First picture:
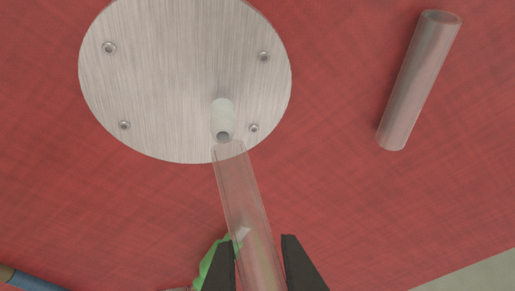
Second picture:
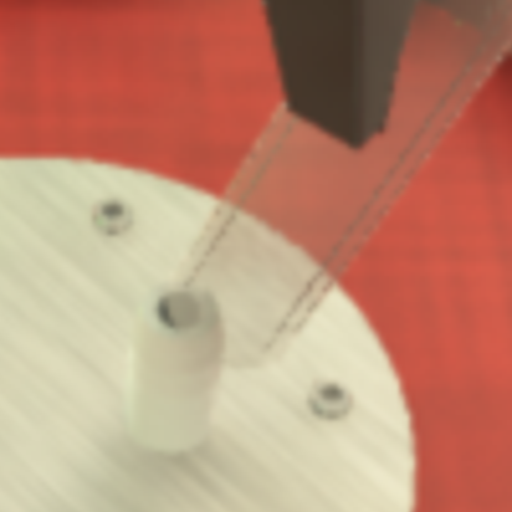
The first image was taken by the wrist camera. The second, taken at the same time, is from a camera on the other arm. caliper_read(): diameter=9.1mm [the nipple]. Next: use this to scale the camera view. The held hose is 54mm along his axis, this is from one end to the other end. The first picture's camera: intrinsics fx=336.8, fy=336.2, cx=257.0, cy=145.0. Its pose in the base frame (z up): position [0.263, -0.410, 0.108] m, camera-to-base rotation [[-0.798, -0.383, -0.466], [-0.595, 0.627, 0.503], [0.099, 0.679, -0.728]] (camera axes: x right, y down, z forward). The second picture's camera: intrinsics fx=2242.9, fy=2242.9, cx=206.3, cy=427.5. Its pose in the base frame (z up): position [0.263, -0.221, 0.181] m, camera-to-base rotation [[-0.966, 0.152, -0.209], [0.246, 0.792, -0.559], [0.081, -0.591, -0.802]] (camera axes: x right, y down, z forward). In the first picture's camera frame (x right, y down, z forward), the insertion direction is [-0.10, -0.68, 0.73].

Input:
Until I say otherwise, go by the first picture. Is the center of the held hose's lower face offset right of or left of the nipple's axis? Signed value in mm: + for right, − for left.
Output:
1

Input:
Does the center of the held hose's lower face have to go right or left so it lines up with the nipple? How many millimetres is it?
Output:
1 mm left

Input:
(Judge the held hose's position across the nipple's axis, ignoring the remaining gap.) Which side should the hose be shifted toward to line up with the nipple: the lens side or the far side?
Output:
the lens side

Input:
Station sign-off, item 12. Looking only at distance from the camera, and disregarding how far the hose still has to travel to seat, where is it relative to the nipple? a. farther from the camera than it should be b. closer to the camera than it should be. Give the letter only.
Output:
a

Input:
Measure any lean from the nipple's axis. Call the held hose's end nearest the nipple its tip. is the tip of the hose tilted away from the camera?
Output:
no

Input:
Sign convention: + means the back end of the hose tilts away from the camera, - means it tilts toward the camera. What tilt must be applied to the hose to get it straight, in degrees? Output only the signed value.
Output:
-14

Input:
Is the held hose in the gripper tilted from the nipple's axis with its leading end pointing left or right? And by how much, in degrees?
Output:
10° left

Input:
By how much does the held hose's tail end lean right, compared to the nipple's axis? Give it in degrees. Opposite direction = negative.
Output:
10

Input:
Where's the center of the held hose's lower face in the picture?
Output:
(227, 148)

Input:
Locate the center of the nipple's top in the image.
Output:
(222, 136)

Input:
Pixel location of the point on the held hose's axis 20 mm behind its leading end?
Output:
(241, 200)

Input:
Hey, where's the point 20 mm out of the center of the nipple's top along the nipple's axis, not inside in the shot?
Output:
(224, 179)

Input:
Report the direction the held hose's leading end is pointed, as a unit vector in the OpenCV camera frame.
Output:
[-0.27, -0.82, 0.51]

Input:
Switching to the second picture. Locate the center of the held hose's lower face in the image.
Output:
(228, 314)

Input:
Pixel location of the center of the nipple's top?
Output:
(180, 310)

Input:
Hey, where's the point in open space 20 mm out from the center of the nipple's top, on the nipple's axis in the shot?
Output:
(197, 162)

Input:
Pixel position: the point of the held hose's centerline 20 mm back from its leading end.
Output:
(319, 181)

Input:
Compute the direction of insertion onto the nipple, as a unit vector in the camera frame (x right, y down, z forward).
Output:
[-0.08, 0.59, 0.80]

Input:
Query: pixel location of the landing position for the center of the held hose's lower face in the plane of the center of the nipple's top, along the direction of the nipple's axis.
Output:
(226, 327)

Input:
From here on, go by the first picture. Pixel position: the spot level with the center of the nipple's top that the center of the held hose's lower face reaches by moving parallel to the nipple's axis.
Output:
(227, 145)

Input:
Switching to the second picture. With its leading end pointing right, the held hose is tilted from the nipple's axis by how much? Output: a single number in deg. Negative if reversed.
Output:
-18
